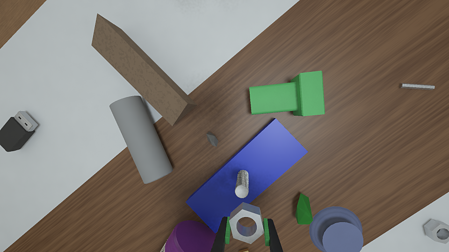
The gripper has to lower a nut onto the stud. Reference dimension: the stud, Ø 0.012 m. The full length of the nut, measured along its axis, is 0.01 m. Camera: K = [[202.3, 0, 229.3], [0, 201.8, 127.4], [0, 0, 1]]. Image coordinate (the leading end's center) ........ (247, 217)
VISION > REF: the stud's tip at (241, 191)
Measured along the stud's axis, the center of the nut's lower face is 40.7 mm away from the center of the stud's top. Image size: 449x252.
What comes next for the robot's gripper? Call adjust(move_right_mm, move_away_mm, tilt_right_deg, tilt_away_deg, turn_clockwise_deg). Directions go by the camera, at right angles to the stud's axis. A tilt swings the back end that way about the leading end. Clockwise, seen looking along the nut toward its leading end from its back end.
adjust(-5.0, -0.9, 1, 0, 0)
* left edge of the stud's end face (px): (234, 191)
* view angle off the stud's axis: 22°
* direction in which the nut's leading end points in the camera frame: [0.11, -0.08, 0.99]
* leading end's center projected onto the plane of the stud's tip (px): (247, 193)
